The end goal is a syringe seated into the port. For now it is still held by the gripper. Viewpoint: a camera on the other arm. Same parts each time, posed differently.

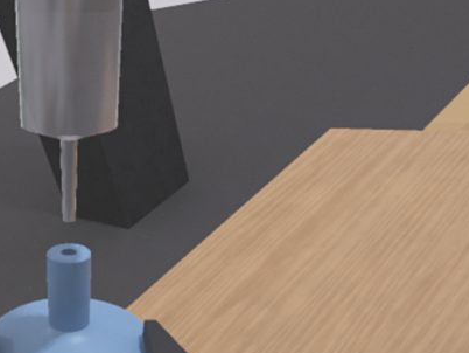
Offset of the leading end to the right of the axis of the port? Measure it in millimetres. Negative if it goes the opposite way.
0
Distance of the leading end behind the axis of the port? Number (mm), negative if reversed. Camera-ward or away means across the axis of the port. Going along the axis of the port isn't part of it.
0
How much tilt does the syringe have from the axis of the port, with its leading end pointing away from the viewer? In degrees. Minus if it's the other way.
0
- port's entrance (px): (69, 252)

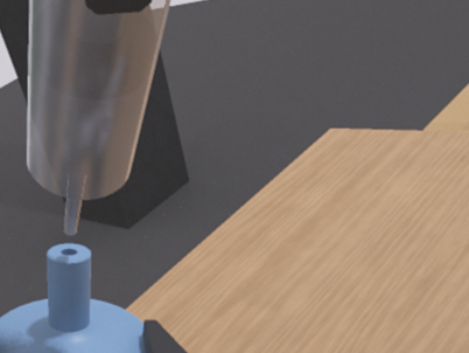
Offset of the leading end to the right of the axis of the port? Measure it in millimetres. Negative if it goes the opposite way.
0
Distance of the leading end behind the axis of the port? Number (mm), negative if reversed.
-3
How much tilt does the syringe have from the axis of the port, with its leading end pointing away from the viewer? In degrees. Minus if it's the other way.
28
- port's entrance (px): (69, 252)

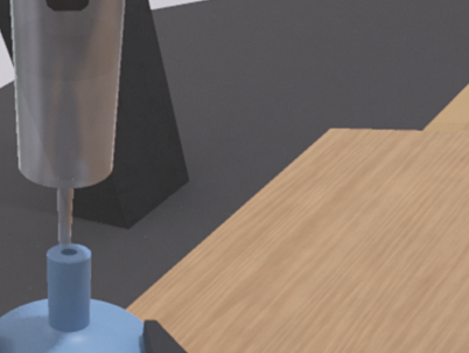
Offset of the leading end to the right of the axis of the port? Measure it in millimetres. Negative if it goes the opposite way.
-1
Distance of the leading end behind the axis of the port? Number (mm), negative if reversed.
3
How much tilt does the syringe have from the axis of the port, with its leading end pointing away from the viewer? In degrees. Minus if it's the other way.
12
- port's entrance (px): (69, 252)

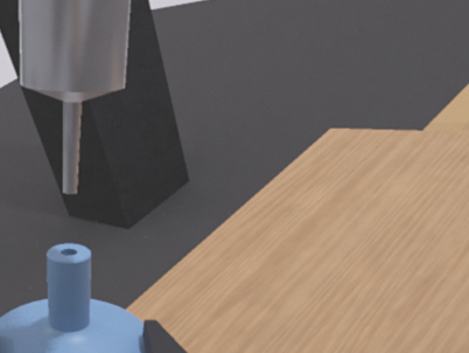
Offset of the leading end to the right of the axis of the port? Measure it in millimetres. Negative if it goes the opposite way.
0
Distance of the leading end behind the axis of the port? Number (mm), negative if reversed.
-6
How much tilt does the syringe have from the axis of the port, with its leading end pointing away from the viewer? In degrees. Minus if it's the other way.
-2
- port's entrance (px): (69, 252)

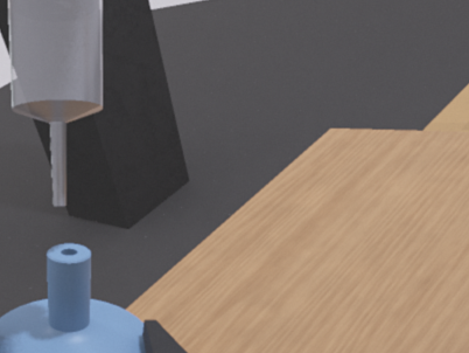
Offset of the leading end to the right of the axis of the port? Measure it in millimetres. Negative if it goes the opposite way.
-2
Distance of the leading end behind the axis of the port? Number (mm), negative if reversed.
1
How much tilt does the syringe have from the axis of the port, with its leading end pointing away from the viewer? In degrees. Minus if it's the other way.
-21
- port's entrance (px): (69, 252)
